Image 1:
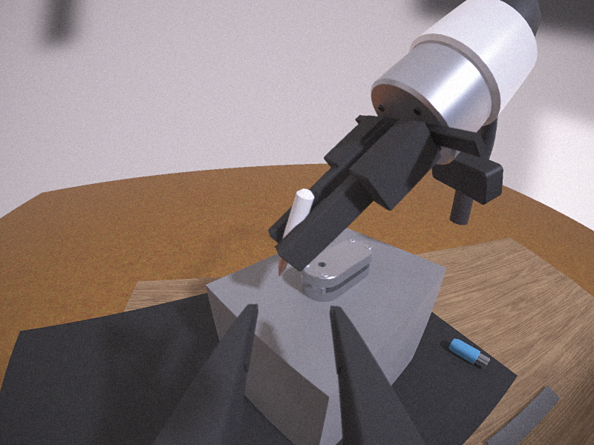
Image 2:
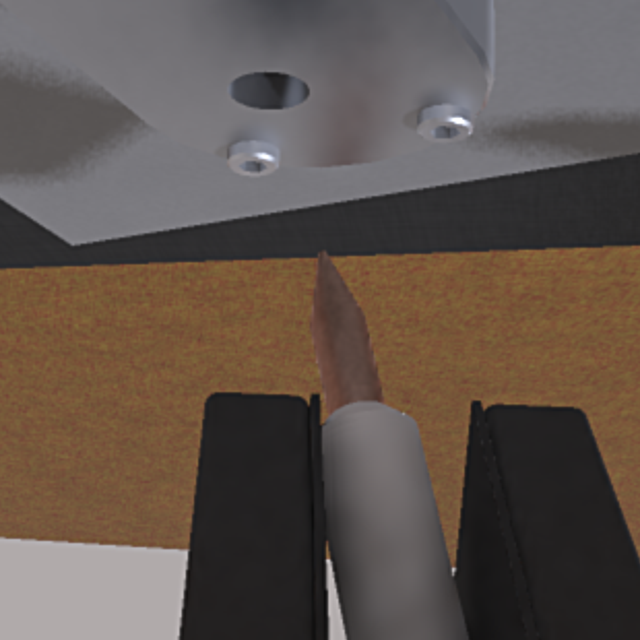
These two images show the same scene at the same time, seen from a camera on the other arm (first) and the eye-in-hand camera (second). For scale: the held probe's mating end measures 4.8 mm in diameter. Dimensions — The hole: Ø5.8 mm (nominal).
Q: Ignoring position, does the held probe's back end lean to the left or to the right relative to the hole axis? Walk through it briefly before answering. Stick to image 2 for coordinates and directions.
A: Tip at (322, 253)
30 mm back along its center line: (391, 568)
If it were straight, that would be at (312, 596)
The difference has a component of 75.2 px to the right
At about 12.64 px/mm, that's 75.2 / 12.64 = 5.9 mm
Its back end leans asin(5.9 / 30) = 11° that way, so its tip points to the left
=> right
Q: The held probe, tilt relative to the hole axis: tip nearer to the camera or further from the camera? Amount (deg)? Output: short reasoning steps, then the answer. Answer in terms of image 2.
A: If it were straight, the held probe would be seen about 68° from end-on
It's seen about 56° from end-on
Its back end leans 68 - 56 = 12° nearer to the camera, so its tip points further from the camera
=> 12° further
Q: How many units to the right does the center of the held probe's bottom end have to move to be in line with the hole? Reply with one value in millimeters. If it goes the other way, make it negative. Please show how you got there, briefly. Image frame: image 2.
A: Tip at (322, 253), hole at (268, 91)
Gap along the axis ≈ 0.3 mm
Pushed straight in, it lands at (322, 250)
Its miss has a component of 58.5 px to the right
Scale that way ≈ 12.71 px/mm
Offset = 58.5 / 12.71 = 4.6 mm
=> -4.6
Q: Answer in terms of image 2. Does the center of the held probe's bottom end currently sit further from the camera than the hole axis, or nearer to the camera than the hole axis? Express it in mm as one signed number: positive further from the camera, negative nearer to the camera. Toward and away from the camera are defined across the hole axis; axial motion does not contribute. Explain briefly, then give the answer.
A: Image 2: tip at (322, 253), hole at (268, 91)
Image 1: tip at (279, 275), hole at (322, 264)
Let g be the gap along the axis, d the offset away from image 2's camera, and s the offset to the right in image 2
s ≈ 4.6 mm
In image 2 it looks 13.8 mm out along the axis: 0.89 g + 0.46 d - 0.01 s = 13.8
In image 1 it looks -25.4 mm across the axis (right is positive): -0.92 d + 0.4 s = -25.4
Solving: g = 0.3 mm, d = 29.6 mm
=> 29.6
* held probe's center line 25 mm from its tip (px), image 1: (289, 243)
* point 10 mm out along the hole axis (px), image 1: (322, 251)
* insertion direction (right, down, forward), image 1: [0.00, 0.91, 0.41]
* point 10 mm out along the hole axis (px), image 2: (263, 222)
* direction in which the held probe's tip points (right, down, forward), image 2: [-0.13, -0.84, 0.53]
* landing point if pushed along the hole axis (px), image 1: (279, 276)
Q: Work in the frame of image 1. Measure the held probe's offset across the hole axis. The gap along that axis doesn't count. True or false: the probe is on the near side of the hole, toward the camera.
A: True
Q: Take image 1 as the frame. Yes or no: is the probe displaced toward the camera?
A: Yes
